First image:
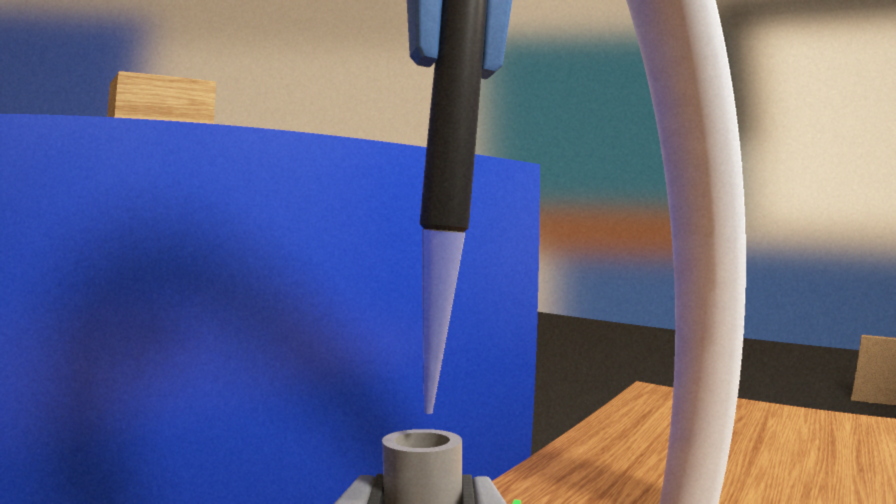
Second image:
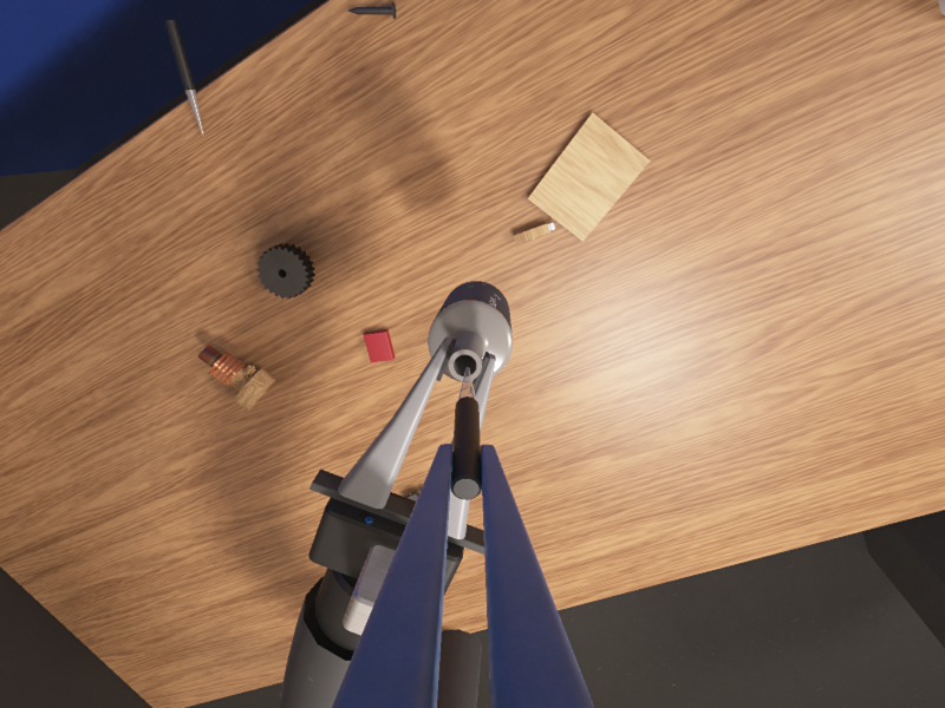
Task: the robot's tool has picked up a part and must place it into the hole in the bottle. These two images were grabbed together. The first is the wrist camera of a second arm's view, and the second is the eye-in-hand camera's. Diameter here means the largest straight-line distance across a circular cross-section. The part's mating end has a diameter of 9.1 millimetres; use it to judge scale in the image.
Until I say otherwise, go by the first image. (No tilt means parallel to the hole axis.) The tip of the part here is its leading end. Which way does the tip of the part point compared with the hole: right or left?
Left
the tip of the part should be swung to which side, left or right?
right
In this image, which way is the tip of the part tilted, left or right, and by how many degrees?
Left, 5 degrees
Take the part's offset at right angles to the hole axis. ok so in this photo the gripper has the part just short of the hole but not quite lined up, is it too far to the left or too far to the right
too far to the right
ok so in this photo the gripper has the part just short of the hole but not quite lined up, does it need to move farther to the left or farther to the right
farther to the left
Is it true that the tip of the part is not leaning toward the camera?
Yes
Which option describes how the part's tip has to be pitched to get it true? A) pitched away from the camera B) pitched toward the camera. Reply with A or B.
B
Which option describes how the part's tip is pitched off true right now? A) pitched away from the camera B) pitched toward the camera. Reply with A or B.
A
